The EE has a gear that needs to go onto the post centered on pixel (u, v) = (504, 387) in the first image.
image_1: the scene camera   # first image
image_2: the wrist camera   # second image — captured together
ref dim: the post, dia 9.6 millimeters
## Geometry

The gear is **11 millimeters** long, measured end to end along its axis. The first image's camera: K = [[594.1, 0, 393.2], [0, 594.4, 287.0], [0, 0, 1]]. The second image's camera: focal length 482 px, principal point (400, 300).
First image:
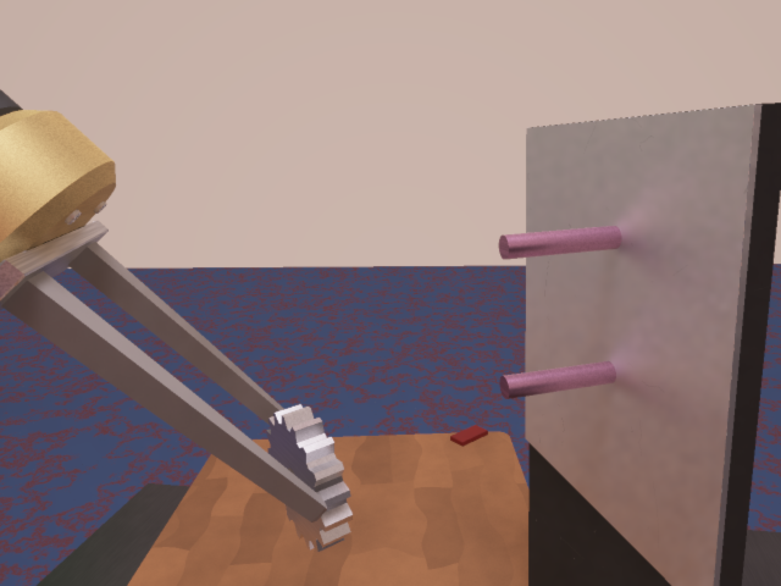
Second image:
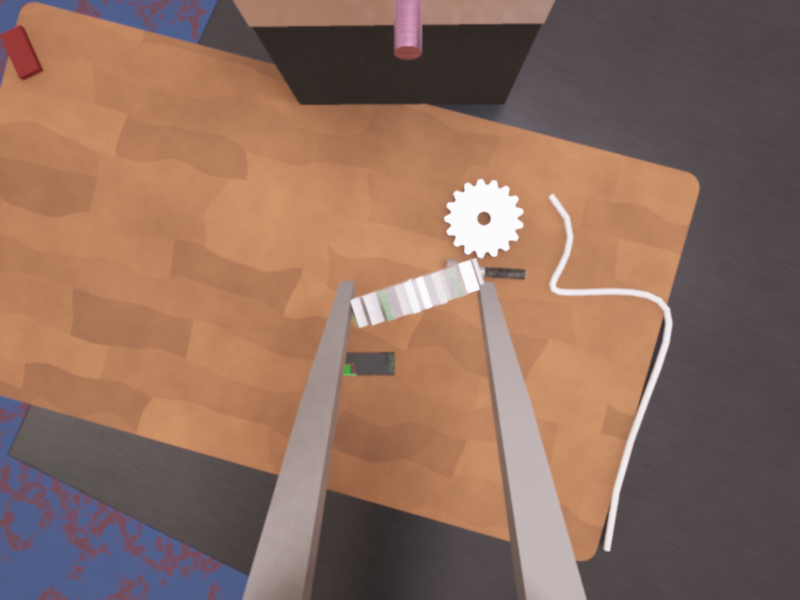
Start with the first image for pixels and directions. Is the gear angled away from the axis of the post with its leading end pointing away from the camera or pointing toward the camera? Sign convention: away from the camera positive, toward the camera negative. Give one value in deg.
15
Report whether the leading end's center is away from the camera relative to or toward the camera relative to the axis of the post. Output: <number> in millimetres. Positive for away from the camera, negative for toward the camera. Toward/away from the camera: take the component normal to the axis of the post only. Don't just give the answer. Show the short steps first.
The first image: leading end at (319, 471), post at (504, 387)
The second image: leading end at (411, 279), post at (407, 52)
Let g be the gap along the axis, d the offset away from the first image's camera, and s the offset downward in the first image
s ≈ 20.9 mm
In the first image it looks 75.2 mm out along the axis: 0.93 g + 0.37 d - 0.02 s = 75.2
In the second image it looks 1.9 mm across the axis (right is positive): -0.88 d + 0.47 s = 1.9
Solving: g = 77.7 mm, d = 9.0 mm
So: 9.0
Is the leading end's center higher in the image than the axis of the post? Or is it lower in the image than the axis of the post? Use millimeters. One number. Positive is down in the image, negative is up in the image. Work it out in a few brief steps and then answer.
Leading end at (319, 471), post at (504, 387)
Gap along the axis ≈ 77.8 mm
Pushed straight on, it lands at (506, 440)
Its miss has a component of 52.2 px down in the image
Scale that way ≈ 2.5 px/mm
Offset = 52.2 / 2.5 = 20.9 mm
So: 20.9
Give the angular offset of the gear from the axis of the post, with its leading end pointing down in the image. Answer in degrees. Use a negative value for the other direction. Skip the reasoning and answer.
-11
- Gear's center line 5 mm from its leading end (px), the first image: (307, 475)
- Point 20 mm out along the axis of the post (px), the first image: (458, 394)
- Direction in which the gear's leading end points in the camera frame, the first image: [0.84, -0.20, 0.50]
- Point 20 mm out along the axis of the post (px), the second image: (407, 111)
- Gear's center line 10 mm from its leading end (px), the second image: (418, 303)
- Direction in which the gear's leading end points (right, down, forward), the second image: [-0.31, -0.95, -0.05]
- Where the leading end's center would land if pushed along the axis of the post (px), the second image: (412, 81)
